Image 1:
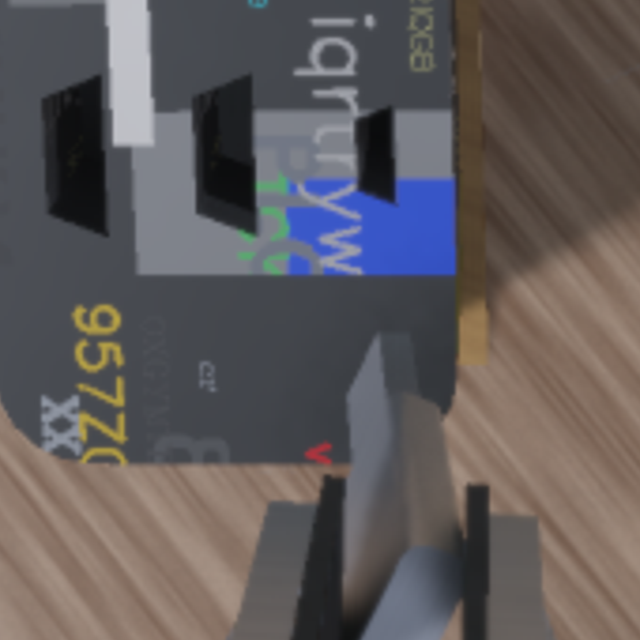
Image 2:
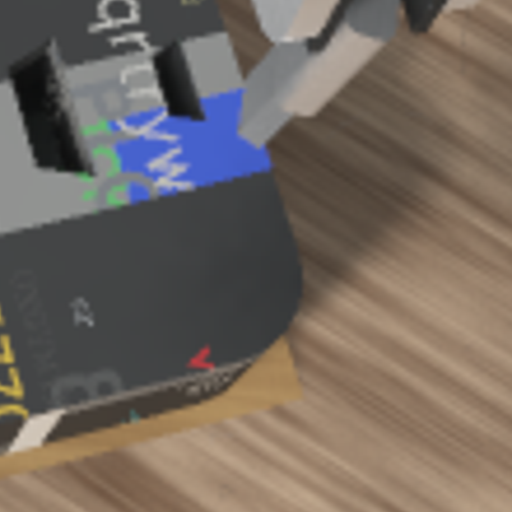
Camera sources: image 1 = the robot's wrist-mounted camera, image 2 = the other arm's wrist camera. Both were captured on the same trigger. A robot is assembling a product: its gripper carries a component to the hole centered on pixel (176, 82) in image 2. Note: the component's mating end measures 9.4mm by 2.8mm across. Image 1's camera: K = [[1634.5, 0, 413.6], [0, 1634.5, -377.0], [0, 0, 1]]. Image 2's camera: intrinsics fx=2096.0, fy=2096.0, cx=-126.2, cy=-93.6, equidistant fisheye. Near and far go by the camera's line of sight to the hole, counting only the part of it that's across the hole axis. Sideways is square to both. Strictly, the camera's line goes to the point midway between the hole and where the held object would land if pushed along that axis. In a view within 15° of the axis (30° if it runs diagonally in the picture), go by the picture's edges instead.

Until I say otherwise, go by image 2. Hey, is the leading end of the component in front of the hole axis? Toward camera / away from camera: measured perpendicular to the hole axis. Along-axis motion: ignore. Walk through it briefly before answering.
Image 2: leading end at (252, 110), hole at (176, 82)
Image 1: leading end at (375, 368), hole at (375, 155)
Let g be the gap along the axis, d the offset away from image 2's camera, and s the offset to the right in image 2
s ≈ 9.5 mm
In image 2 it looks 1.2 mm out along the axis: 0.39 g + 0.92 d - 0.04 s = 1.2
In image 1 it looks 19.3 mm out along the axis: 0.41 g - 0.75 d + 0.52 s = 19.3
Solving: g = 21.5 mm, d = -7.4 mm
So: yes

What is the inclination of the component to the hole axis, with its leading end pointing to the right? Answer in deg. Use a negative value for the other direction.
-5

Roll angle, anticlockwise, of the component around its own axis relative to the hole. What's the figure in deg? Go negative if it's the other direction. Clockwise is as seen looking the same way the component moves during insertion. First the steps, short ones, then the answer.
Across its leading end, its midline runs from (241, 106) to (263, 113)
Matched to the hole, that would run from (241, 112) to (262, 107)
So it's rolled about 27° clockwise
So: -27

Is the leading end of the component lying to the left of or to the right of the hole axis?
right

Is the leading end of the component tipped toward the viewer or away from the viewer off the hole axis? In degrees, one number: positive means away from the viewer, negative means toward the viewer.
-6
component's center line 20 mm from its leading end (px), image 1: (390, 496)
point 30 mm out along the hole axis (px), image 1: (351, 293)
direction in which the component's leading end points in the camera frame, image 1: [-0.09, -0.09, 0.99]
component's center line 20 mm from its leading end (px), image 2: (316, 40)
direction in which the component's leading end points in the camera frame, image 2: [-0.18, 0.45, 0.88]
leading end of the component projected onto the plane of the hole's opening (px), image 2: (213, 169)
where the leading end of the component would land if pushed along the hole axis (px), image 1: (390, 260)
